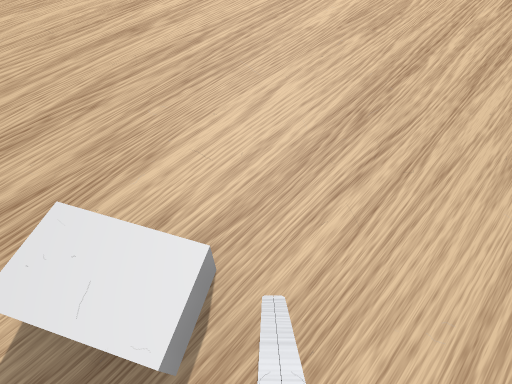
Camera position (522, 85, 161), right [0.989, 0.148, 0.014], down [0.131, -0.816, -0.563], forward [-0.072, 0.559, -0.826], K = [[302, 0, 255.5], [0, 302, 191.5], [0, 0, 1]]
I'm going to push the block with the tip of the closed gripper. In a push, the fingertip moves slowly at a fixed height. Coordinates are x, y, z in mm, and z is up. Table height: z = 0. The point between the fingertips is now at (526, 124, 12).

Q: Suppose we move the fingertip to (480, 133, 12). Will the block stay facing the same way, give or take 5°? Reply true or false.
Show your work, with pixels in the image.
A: The push goes from (272, 300) to (184, 269).
In the image, it goes mostly left.
The center of mass is at (113, 284).
The push's line passes above the center of mass.
Pushing left, above the center of mass, turns it counterclockwise.
Answer: false
